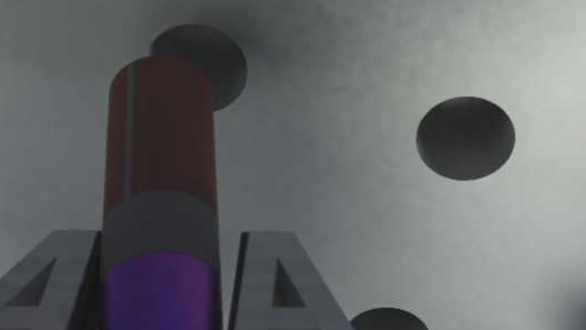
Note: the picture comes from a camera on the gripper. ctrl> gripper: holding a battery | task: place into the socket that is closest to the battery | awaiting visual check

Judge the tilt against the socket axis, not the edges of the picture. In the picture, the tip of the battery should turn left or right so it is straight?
right
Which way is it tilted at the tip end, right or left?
left
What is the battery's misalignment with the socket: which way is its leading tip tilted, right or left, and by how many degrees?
Left, 10 degrees
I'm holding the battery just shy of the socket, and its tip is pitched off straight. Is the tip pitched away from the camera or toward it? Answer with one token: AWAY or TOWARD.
TOWARD
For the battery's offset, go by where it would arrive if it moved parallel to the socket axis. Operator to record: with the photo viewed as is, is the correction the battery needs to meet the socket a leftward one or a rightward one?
Rightward
